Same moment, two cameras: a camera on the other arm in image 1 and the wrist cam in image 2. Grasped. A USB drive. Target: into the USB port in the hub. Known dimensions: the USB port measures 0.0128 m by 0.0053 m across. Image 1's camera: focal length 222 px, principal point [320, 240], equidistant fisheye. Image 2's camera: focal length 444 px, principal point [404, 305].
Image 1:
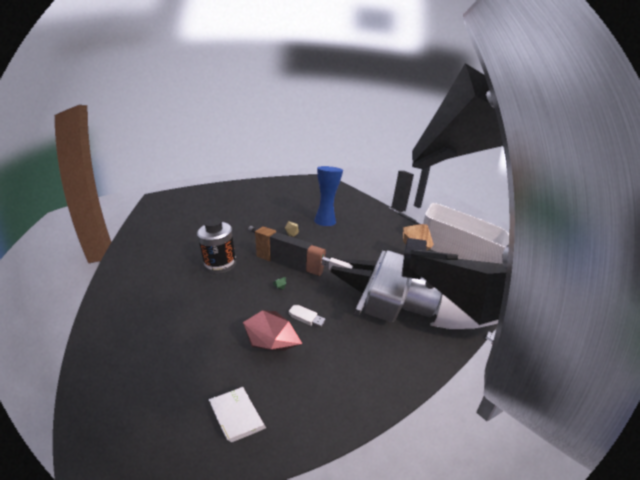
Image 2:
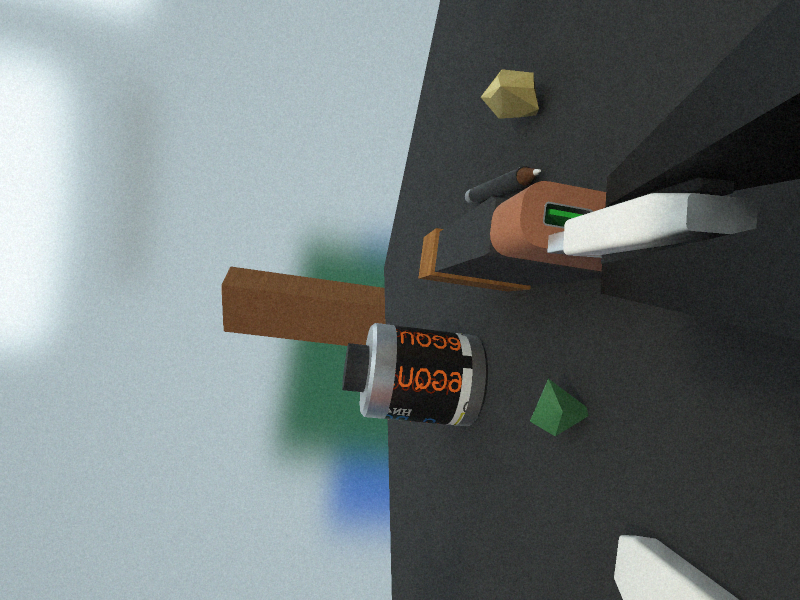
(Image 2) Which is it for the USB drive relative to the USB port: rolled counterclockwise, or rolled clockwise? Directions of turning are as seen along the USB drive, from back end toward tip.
counterclockwise

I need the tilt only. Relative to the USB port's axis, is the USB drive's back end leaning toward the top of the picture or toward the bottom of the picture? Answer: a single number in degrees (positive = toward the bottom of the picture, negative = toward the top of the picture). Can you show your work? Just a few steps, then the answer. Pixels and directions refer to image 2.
Tip at [569, 245]
30 mm back along its center line: [656, 228]
If it were straight, that would be at [656, 223]
The difference has a component of 4.0 px toward the bottom of the picture
At about 5.45 px/mm, that's 4.0 / 5.45 = 0.7 mm
Its back end leans asin(0.7 / 30) = 1° that way, so its tip points toward the top of the picture
Answer: +1

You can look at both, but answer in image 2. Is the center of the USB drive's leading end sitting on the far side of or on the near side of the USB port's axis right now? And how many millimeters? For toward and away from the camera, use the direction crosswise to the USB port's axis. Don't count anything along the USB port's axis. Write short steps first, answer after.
Image 2: tip at [569, 245], USB port at [568, 217]
Image 1: tip at [322, 261], USB port at [322, 257]
Let g be the gap along the axis, d the offset away from image 2's camera, and s the offset downward in image 2
s ≈ 7.0 mm
In image 2 it looks -1.8 mm out along the axis: 0.52 g + 0.85 d - 0.05 s = -1.8
In image 1 it looks 0.9 mm out along the axis: 0.96 g + 0.26 d - 0.14 s = 0.9
Solving: g = 2.9 mm, d = -3.5 mm
Answer: near side, 3.5 mm

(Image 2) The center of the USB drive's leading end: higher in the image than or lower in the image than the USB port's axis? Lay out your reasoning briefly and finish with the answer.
Tip at [569, 245], USB port at [568, 217]
Gap along the axis ≈ 2.9 mm
Pushed straight in, it lands at [563, 247]
Its miss has a component of 27.3 px toward the bottom of the picture
Scale that way ≈ 3.9 px/mm
Offset = 27.3 / 3.9 = 7.0 mm
Answer: lower

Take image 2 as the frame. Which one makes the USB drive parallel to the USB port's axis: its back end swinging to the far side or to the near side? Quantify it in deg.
far side, 1 degree
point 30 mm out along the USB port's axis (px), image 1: [341, 264]
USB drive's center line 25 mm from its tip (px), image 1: [338, 266]
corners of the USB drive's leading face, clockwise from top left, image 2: [548, 234], [592, 238], [591, 256], [547, 253]
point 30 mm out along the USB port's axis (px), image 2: [651, 186]
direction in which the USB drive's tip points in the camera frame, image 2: [-0.16, -0.02, 0.99]
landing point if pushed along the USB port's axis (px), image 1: [320, 260]

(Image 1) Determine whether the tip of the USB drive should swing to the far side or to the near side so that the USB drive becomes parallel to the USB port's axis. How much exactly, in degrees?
near side, 1 degree
